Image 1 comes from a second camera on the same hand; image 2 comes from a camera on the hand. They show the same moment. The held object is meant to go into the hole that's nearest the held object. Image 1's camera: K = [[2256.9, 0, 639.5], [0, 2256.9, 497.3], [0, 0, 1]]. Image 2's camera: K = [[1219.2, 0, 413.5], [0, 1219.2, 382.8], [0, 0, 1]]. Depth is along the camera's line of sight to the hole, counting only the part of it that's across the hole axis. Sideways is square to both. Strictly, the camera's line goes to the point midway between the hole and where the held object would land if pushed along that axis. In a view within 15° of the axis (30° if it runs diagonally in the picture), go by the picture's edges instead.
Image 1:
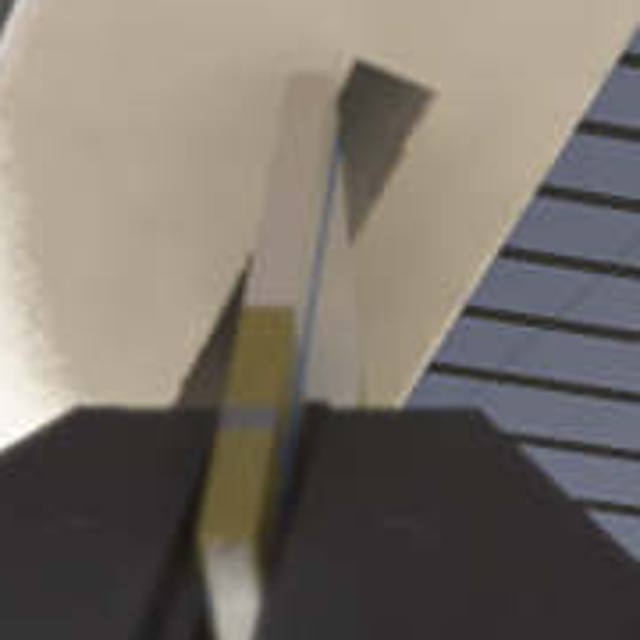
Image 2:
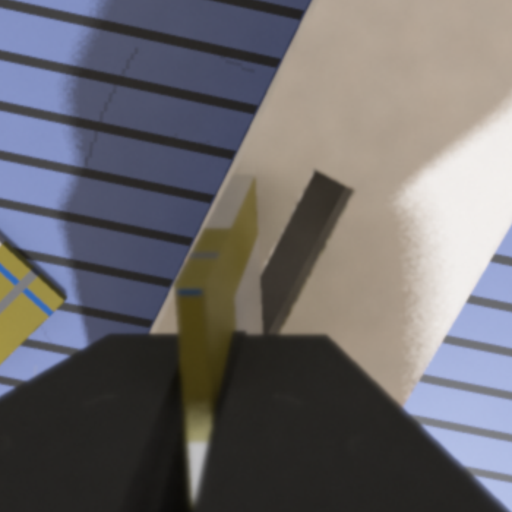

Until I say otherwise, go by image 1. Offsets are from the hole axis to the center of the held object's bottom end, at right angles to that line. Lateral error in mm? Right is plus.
2.1 mm
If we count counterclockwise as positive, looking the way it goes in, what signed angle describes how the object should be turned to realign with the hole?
-28°
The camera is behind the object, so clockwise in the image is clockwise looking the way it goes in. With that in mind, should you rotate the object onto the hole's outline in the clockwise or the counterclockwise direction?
Rotate it in the clockwise direction.
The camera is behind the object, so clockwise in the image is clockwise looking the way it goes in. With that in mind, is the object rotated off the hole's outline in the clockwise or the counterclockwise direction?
It's rotated off in the counterclockwise direction.
